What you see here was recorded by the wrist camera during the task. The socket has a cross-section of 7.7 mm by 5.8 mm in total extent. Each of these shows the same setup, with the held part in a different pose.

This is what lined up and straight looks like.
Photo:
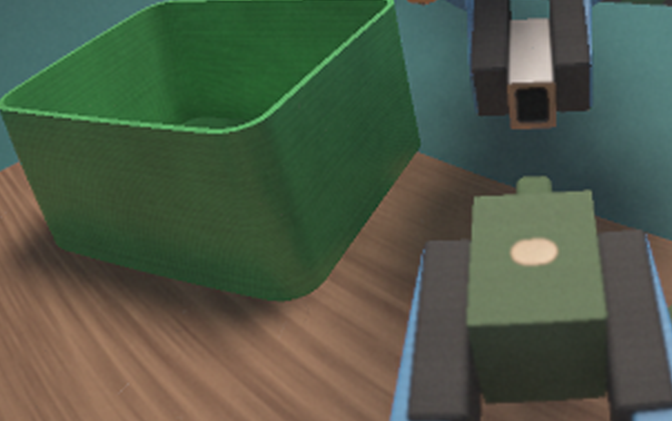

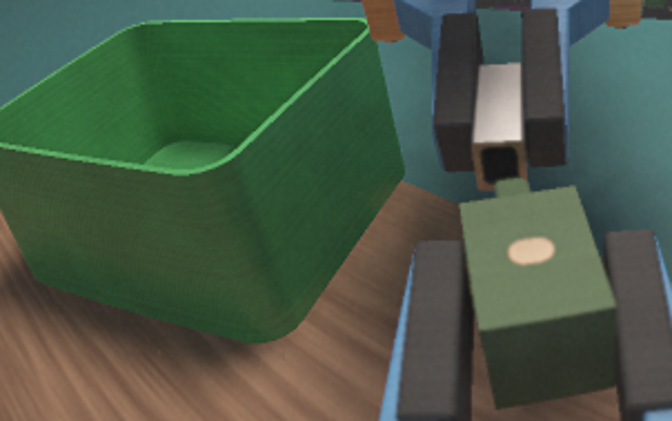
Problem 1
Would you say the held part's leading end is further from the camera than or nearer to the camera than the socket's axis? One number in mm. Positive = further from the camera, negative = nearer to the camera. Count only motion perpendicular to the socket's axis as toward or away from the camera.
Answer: -0.3
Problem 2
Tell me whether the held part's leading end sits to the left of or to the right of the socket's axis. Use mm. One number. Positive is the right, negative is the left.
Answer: 2.0
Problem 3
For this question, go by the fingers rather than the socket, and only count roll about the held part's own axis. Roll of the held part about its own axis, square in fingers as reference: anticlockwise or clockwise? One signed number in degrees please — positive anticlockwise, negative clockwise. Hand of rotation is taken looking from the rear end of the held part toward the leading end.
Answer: 0
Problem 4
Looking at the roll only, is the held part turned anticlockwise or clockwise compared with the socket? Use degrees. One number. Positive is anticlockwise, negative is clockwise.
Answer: -1
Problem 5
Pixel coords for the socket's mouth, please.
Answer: (500, 165)

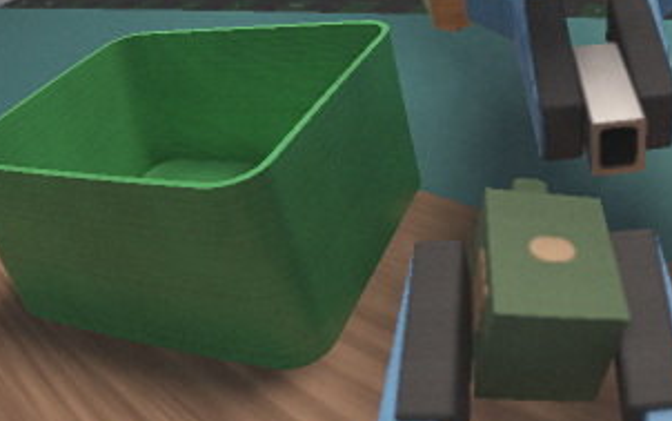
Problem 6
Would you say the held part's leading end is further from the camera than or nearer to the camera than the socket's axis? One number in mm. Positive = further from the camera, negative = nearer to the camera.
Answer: 5.2
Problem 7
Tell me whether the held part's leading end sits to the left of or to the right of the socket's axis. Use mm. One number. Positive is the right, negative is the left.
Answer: -16.3
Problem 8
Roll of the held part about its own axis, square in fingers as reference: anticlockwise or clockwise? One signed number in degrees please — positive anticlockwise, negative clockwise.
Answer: -15
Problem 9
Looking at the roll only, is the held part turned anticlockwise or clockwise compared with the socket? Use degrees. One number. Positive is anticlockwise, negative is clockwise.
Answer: -15
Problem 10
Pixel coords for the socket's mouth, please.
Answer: (618, 147)

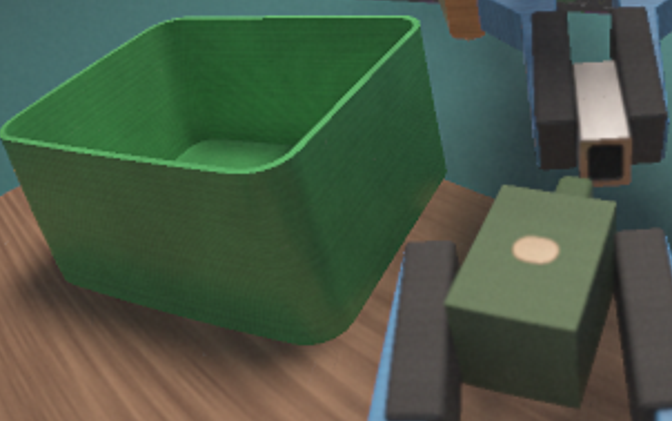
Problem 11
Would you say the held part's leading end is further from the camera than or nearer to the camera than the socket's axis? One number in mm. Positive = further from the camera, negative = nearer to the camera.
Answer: -1.2
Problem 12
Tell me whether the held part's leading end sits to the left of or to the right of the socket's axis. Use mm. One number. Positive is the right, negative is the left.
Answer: -5.1
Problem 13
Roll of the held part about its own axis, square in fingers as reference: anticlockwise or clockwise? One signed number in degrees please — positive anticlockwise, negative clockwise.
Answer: 0
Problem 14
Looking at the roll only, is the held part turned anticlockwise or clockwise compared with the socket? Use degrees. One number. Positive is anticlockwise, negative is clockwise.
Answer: 0
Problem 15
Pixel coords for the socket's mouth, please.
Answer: (605, 162)

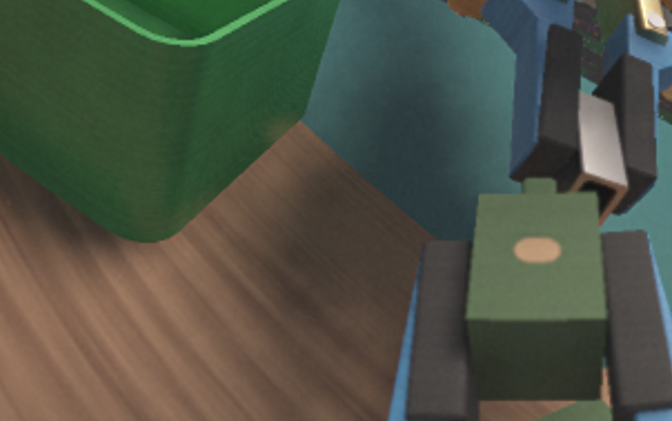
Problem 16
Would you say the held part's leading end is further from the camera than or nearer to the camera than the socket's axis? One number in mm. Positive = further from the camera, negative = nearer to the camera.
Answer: -4.6
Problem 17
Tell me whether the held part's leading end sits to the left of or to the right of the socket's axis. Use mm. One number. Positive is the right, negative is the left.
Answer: -8.5
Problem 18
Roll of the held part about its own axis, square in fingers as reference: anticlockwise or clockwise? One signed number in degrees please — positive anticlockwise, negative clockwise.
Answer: -2
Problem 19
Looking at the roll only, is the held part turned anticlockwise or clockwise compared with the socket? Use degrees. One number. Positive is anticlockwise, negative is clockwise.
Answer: 27
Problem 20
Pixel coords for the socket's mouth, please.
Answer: (591, 201)

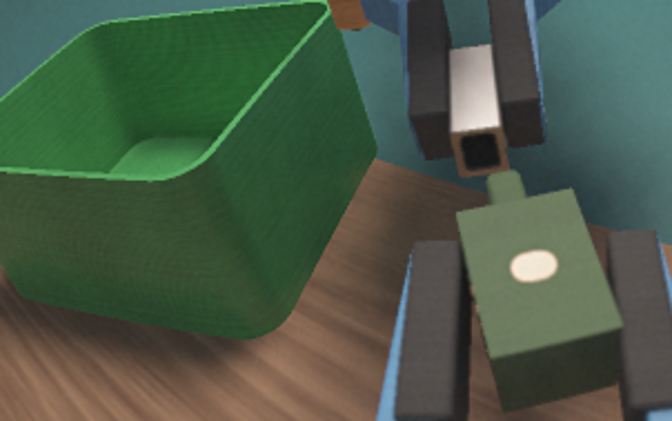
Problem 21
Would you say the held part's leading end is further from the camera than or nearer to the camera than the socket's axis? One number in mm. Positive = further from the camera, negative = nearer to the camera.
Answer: -1.2
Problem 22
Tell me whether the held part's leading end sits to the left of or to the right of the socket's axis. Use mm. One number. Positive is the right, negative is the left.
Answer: 3.2
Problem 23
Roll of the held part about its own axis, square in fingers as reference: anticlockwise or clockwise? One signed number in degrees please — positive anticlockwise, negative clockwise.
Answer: -1
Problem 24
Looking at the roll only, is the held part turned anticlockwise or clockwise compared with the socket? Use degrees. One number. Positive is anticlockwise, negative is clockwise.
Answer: -3
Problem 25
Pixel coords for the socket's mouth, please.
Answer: (480, 152)

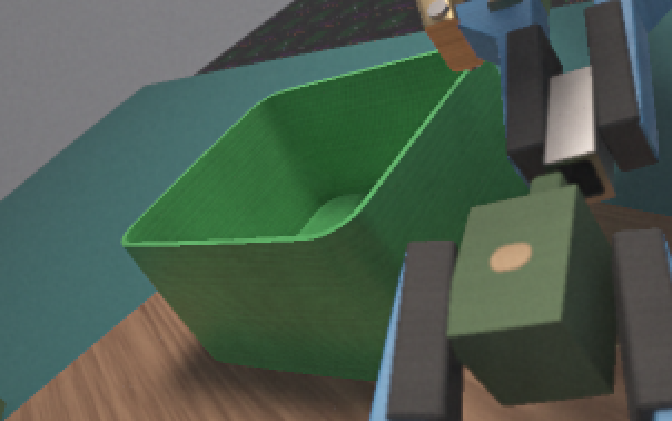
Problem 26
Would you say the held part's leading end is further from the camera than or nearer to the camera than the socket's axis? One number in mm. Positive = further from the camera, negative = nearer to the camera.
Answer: 1.4
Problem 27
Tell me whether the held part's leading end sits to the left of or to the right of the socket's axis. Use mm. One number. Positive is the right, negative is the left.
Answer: -4.1
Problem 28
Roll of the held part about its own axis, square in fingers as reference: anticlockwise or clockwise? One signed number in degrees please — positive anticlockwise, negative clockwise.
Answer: 21
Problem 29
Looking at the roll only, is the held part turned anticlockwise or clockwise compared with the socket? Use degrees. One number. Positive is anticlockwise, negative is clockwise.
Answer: 2
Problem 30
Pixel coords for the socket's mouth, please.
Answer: (580, 180)

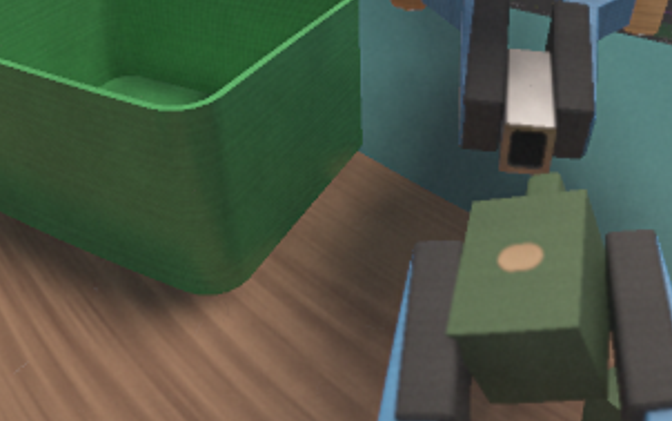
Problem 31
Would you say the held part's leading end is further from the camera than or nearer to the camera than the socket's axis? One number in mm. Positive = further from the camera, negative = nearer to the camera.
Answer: 0.5
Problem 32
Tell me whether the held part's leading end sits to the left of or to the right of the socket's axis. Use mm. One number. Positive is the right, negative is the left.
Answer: 3.6
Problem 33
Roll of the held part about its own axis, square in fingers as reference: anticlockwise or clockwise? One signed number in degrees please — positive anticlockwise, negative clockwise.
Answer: 11
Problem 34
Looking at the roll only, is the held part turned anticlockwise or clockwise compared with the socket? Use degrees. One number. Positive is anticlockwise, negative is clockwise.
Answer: 22
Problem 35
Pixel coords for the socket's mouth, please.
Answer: (527, 149)
